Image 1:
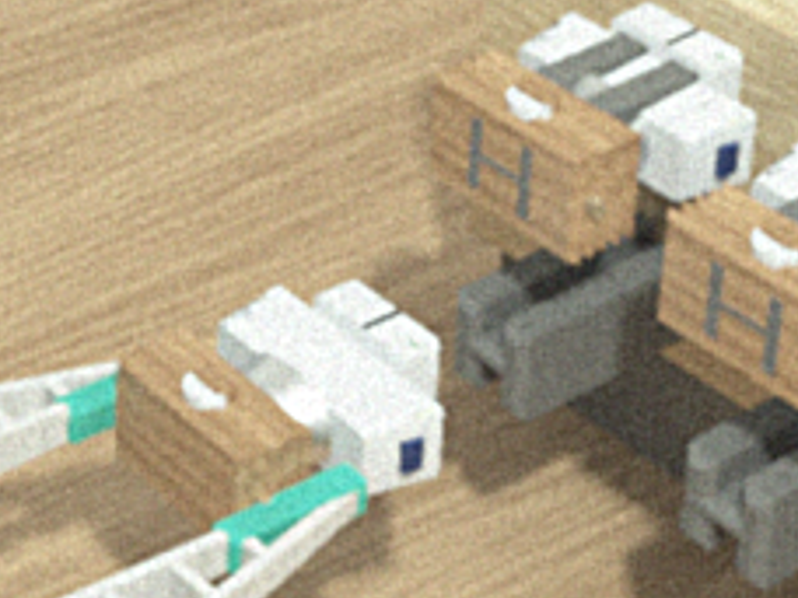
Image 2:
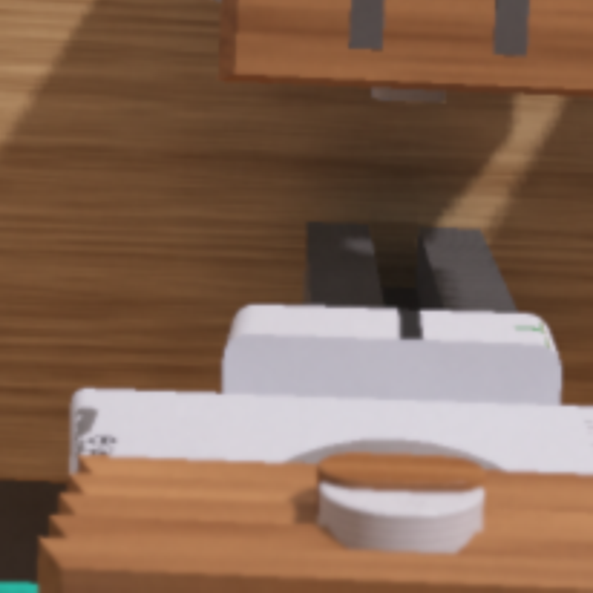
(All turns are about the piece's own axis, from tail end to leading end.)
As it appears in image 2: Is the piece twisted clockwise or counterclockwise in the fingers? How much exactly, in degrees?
0°
